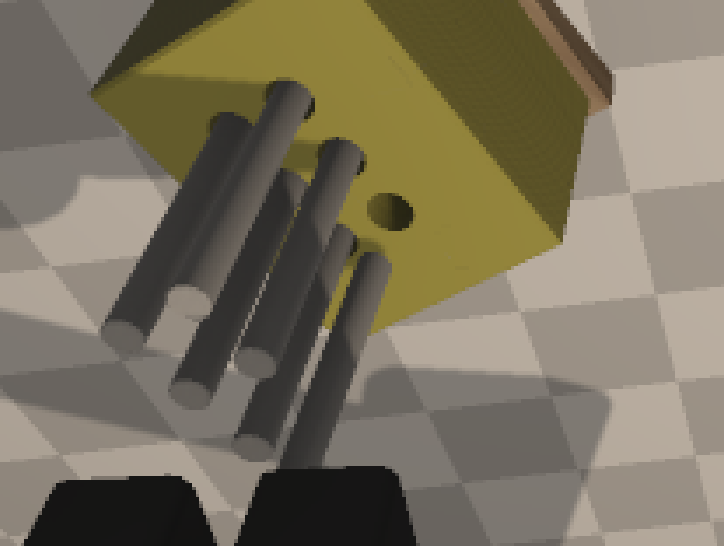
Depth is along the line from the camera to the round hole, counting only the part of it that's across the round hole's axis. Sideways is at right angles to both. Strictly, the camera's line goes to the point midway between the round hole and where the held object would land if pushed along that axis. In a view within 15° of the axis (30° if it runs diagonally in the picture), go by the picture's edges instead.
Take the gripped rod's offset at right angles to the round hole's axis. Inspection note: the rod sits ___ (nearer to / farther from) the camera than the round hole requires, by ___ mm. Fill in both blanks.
Farther from, 7 mm
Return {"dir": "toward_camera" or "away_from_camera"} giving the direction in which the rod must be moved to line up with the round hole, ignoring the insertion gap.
{"dir": "toward_camera"}
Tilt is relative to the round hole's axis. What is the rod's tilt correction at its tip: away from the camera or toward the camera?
The tip needs 5.7° away from the camera.
